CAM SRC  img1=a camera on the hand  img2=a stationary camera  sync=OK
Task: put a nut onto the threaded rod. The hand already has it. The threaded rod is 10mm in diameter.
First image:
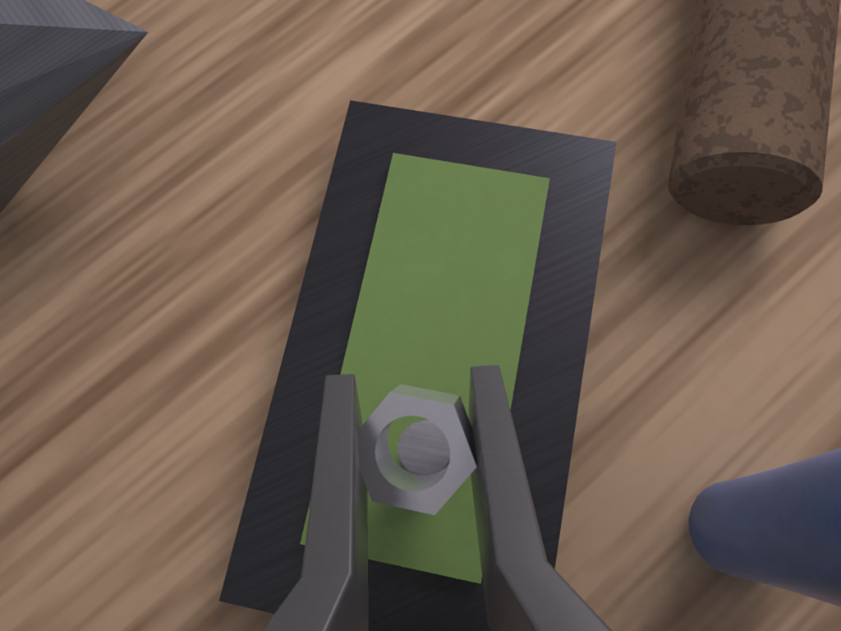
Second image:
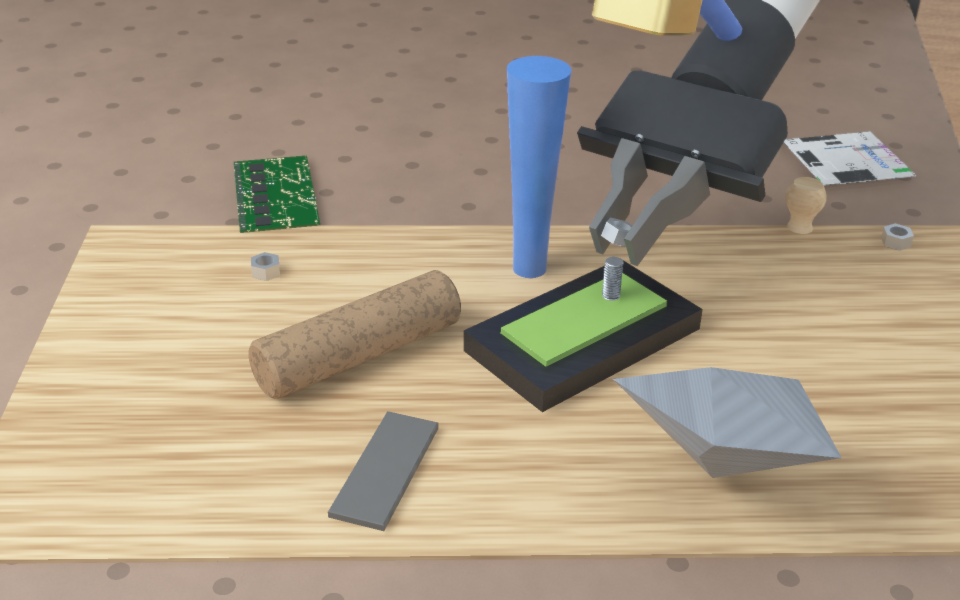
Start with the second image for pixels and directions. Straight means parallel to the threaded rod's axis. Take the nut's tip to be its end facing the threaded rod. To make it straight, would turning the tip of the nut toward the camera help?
No

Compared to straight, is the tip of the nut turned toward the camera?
Yes

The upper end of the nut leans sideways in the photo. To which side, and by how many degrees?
Right, 16°

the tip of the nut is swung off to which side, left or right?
left
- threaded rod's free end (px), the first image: [425, 448]
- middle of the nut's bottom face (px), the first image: [422, 440]
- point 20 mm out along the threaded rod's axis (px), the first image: [420, 434]
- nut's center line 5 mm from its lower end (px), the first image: [416, 447]
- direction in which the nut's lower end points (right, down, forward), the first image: [0.16, -0.04, 0.99]
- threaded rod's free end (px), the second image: [614, 261]
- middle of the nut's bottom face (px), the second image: [616, 239]
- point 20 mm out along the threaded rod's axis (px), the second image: [617, 229]
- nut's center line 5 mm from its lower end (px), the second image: [620, 231]
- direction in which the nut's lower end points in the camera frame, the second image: [-0.31, 0.86, 0.40]
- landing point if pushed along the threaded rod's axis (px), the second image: [614, 261]
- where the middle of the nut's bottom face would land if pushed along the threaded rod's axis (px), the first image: [425, 449]

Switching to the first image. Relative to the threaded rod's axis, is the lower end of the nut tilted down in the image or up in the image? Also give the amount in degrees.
up, 19°
